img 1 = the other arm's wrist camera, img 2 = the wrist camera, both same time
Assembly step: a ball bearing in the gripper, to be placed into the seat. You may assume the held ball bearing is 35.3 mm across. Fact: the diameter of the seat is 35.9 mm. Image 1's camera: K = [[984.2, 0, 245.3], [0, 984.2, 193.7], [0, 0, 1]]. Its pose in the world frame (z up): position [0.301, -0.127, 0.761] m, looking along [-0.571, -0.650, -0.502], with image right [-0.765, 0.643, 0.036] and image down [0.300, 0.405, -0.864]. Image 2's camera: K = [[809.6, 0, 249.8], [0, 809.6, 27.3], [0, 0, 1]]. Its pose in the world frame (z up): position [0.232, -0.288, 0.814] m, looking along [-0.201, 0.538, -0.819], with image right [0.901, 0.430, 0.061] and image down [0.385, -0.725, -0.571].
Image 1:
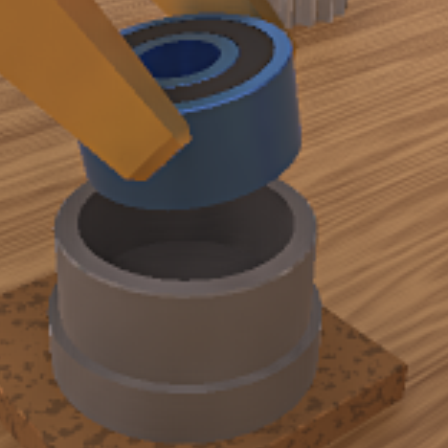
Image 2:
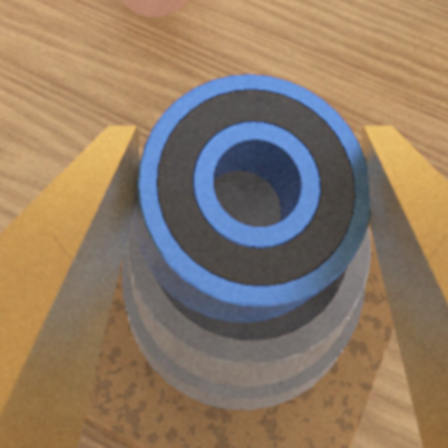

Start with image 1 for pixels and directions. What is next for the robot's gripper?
Swing the ball bearing's top 9 deg right and 2 deg farther from the camera, pivoting on its lower end. Shift the ball bearing 0.9 mm left and 2.0 mm closer to the camera. Then push it straight in.
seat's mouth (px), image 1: [186, 218]
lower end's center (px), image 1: [193, 148]
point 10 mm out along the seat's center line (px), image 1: [187, 165]
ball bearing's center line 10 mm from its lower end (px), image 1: [183, 93]
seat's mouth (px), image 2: [249, 235]
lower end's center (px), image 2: [241, 210]
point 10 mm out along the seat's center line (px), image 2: [253, 214]
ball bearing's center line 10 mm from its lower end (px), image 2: [251, 193]
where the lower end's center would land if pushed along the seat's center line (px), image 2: [237, 236]
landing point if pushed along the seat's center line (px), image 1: [192, 211]
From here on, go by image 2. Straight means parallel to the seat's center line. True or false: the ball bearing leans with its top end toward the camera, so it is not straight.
True
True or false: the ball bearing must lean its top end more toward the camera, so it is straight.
False
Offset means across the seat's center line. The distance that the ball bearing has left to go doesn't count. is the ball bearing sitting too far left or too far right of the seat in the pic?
too far left
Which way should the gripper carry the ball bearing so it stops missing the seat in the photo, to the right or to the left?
It should carry it to the right.
